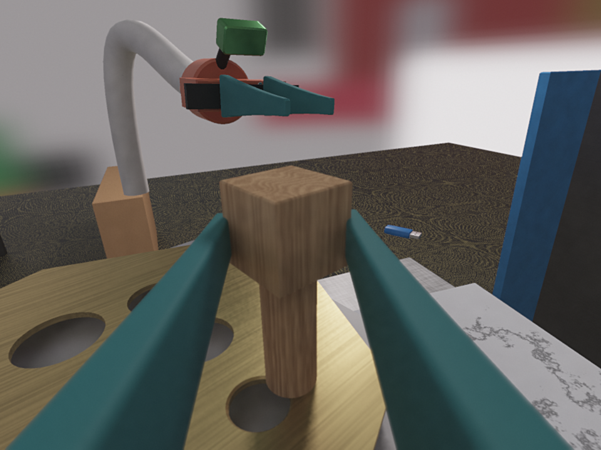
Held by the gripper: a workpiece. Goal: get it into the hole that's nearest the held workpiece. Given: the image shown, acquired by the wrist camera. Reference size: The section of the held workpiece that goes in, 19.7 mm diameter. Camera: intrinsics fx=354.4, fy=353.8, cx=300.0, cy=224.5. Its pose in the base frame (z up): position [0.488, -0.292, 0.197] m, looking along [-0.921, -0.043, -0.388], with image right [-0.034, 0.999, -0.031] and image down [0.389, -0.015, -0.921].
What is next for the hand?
Shift the workpiece 12.5 mm left and 9.4 mm closer to the camera. Then push it straight in.
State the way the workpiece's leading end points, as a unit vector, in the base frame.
[0.00, -0.02, -1.00]
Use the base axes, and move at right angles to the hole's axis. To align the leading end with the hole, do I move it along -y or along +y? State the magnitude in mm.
-y, 10.9 mm
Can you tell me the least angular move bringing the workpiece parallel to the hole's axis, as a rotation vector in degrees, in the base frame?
[1, 0, 0]
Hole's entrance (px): (259, 401)
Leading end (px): (291, 376)
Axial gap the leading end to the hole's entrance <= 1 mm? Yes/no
Yes
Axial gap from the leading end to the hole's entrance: 0.3 mm
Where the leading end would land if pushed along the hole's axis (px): (291, 377)
